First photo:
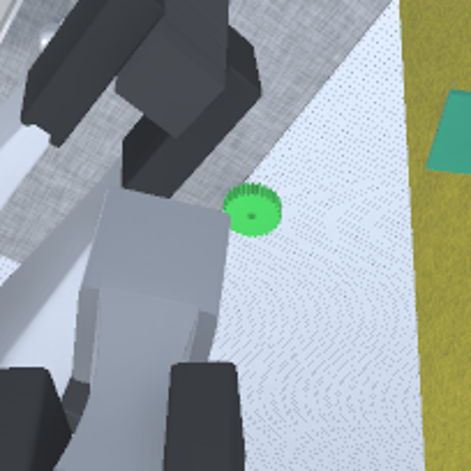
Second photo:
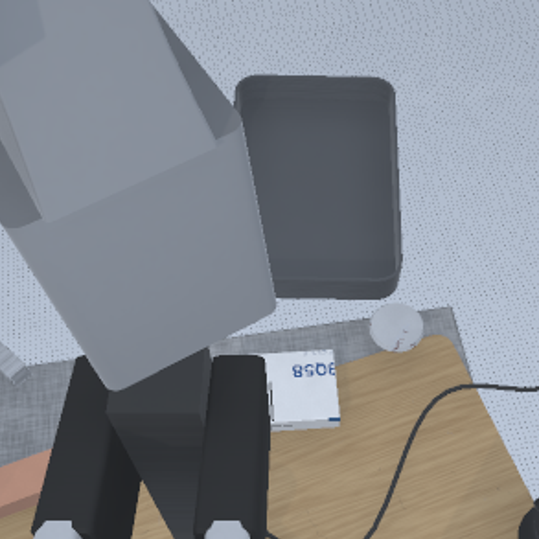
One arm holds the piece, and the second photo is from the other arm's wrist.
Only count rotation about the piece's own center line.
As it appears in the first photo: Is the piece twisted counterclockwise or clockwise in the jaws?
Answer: Clockwise
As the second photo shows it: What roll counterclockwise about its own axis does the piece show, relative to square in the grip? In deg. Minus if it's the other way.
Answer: -15
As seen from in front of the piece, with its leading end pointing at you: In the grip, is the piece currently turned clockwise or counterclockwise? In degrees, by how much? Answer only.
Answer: Counterclockwise, 15°
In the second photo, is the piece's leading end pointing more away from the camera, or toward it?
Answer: Away
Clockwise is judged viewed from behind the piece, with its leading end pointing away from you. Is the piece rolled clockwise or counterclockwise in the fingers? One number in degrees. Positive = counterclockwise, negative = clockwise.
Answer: -15
